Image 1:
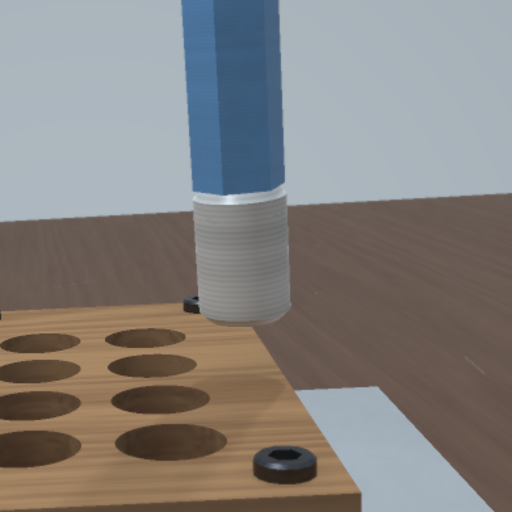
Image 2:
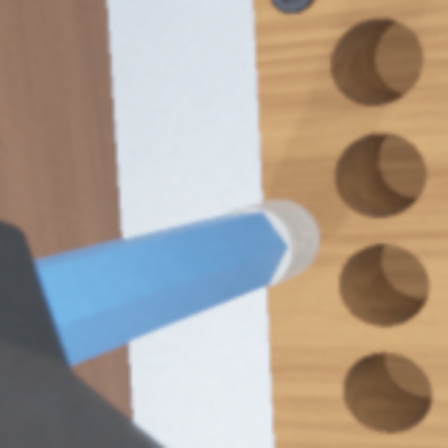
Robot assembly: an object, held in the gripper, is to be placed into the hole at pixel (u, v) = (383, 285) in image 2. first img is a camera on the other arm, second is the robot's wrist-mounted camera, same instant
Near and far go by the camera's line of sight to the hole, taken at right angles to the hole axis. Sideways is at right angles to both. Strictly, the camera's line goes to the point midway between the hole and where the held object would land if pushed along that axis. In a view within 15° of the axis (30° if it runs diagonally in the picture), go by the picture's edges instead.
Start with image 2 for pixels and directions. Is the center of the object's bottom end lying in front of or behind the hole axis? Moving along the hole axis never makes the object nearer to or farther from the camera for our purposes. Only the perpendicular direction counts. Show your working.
Image 2: leading end at [279, 238], hole at [383, 285]
Image 1: leading end at [245, 316], hole at [152, 365]
Let g be the gap along the axis, d the offset away from image 2's camera, and s the offset downward in image 2
s ≈ -11.4 mm
In image 2 it looks 6.5 mm out along the axis: 0.29 g + 0.95 d + 0.09 s = 6.5
In image 1 it looks 5.2 mm out along the axis: 0.96 g + 0.14 d + 0.23 s = 5.2
Solving: g = 7.3 mm, d = 5.7 mm
So: behind
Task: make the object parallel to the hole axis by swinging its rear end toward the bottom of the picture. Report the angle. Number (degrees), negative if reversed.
+2
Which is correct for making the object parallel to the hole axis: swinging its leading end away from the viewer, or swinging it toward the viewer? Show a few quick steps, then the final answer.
Leading end at [279, 238]
50 mm back along its center line: [138, 283]
If it were straight, that would be at [120, 308]
The difference has a component of 27.9 px toward the viewer
At about 9.25 px/mm, that's 27.9 / 9.25 = 3.0 mm
Its rear end leans asin(3.0 / 50) = 3° that way, so its leading end points away from the viewer
So: toward
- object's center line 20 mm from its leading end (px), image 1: [236, 140]
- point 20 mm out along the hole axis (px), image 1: [146, 202]
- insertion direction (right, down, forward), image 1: [0.05, 0.97, 0.25]
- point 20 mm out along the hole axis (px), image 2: [337, 314]
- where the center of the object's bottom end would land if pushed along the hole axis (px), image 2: [297, 231]
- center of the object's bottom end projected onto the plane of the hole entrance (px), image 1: [245, 377]
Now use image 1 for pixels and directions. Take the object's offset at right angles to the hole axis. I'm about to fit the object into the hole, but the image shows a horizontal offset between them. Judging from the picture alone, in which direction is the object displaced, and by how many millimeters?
Right, 11.1 mm.
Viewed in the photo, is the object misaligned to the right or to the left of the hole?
Right
